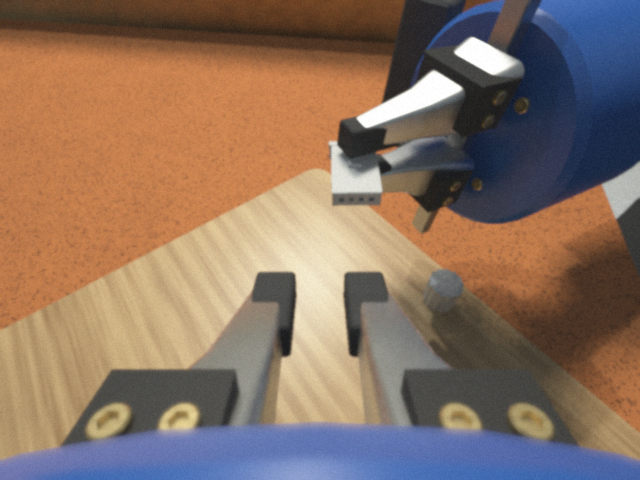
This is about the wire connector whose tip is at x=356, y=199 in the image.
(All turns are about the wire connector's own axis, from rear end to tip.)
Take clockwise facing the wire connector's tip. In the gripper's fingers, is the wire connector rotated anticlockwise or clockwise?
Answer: Anticlockwise
